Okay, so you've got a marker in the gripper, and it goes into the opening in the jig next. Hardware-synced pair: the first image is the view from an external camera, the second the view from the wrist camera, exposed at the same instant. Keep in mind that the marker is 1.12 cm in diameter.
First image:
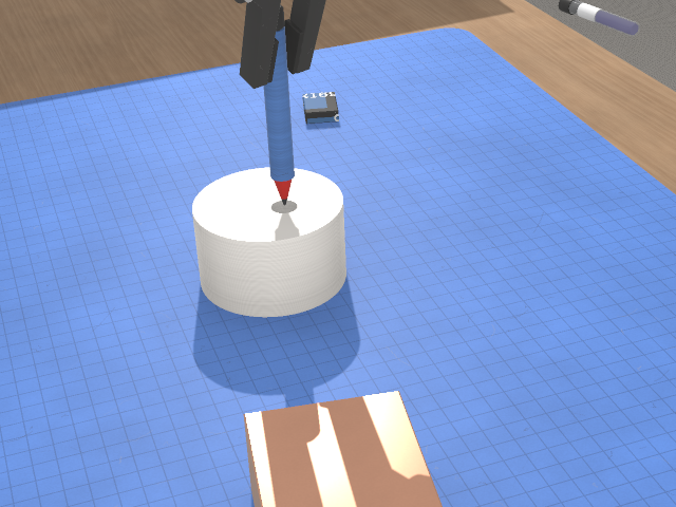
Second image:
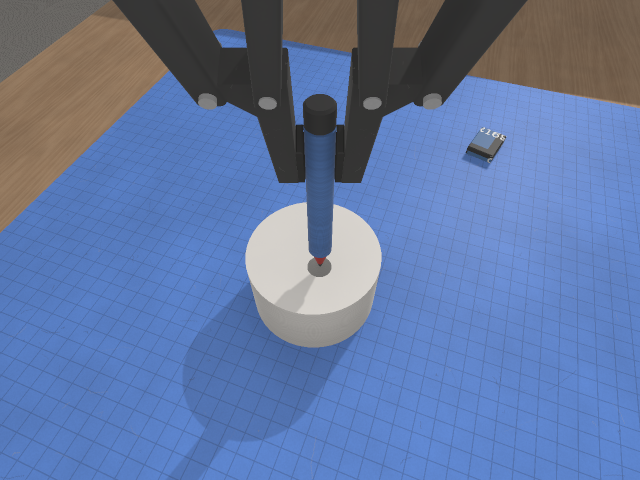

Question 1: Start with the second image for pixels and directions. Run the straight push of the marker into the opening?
Yes. It's lined up and straight, so push it straight in.
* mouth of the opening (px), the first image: (284, 206)
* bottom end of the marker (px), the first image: (284, 204)
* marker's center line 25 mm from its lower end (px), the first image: (281, 157)
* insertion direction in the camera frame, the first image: [0.04, 0.85, 0.53]
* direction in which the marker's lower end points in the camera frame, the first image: [0.04, 0.85, 0.53]
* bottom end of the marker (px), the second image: (320, 265)
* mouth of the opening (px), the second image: (319, 266)
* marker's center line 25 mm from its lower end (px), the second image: (320, 236)
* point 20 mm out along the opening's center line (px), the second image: (319, 244)
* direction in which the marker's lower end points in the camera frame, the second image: [0.00, 0.59, 0.81]
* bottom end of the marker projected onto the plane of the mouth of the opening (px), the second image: (320, 266)
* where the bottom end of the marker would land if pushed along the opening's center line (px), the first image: (284, 206)
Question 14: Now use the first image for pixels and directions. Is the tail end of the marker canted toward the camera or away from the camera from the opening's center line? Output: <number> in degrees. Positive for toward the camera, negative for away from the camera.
0.0
